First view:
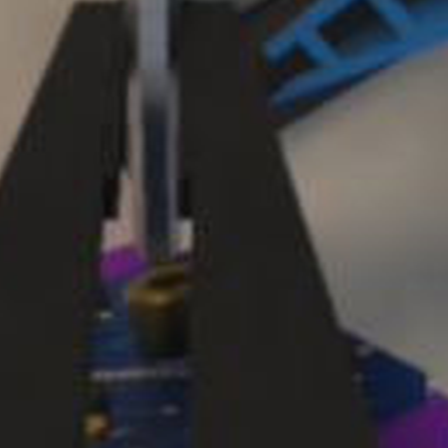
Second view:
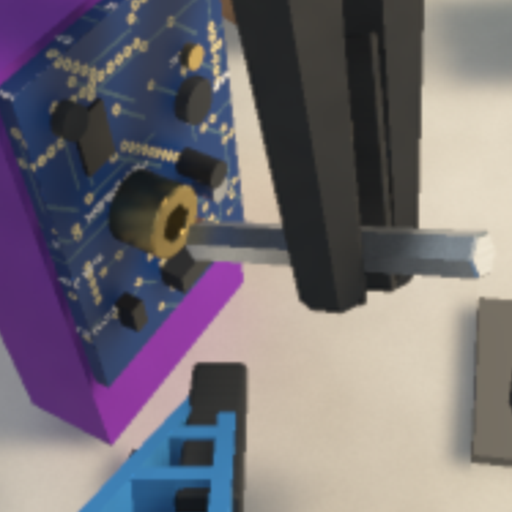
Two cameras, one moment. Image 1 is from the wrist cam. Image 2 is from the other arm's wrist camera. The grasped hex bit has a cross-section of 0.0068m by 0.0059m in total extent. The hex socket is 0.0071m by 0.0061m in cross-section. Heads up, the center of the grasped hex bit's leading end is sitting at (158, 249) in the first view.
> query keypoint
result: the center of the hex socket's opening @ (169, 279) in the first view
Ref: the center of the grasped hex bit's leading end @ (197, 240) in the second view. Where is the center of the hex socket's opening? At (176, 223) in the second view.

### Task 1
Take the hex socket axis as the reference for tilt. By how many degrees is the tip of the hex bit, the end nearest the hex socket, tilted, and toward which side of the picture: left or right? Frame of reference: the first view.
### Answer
8° to the left
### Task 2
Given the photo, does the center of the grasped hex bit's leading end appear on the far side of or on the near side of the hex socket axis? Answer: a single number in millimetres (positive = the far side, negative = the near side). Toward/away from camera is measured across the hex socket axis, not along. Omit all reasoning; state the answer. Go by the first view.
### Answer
1.8
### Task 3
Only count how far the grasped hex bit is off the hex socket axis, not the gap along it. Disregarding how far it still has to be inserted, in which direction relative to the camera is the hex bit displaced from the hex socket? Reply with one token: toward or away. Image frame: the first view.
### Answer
away
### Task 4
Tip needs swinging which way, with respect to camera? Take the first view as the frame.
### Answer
Toward the camera.
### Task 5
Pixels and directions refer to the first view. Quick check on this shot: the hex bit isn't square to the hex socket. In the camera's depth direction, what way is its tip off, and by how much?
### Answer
Away from the camera, 23°
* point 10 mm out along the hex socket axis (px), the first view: (154, 211)
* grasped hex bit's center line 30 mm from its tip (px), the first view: (154, 68)
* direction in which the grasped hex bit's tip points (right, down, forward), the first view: [0.00, 0.84, 0.55]
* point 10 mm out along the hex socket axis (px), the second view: (226, 244)
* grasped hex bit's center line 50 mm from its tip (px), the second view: (458, 253)
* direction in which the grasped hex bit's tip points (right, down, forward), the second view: [-0.76, -0.11, 0.64]
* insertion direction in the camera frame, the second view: [-0.86, -0.39, 0.33]
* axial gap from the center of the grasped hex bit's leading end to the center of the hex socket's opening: 4.1 mm
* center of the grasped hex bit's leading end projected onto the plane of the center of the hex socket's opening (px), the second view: (177, 231)
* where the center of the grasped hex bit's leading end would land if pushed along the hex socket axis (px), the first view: (164, 276)
